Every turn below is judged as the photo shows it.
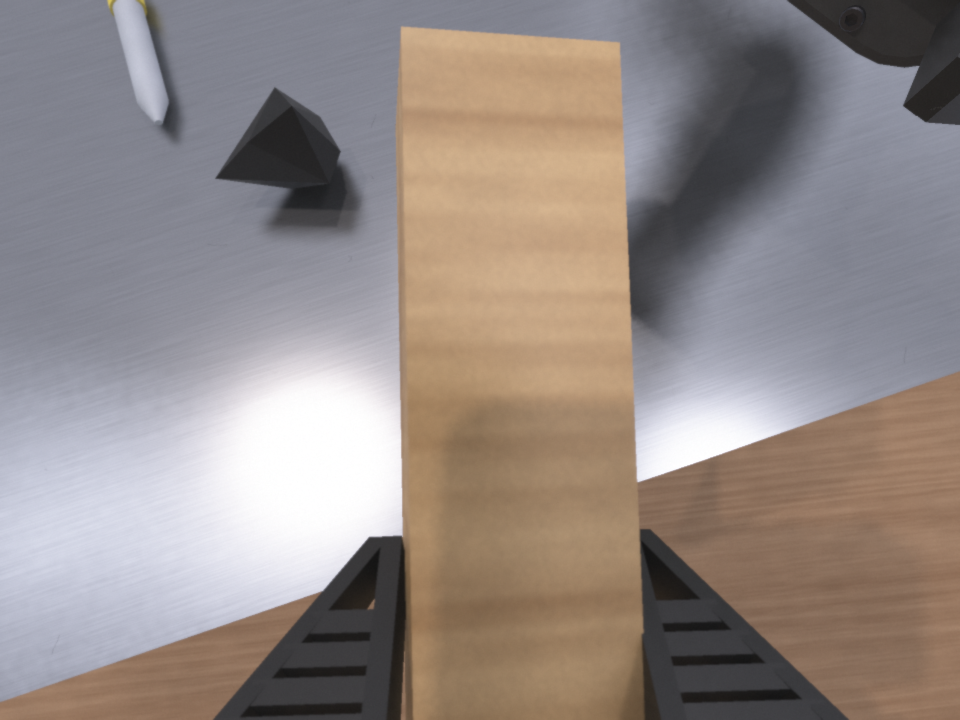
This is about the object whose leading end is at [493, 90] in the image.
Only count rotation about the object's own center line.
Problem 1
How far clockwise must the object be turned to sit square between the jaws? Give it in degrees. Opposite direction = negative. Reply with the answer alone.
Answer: -9
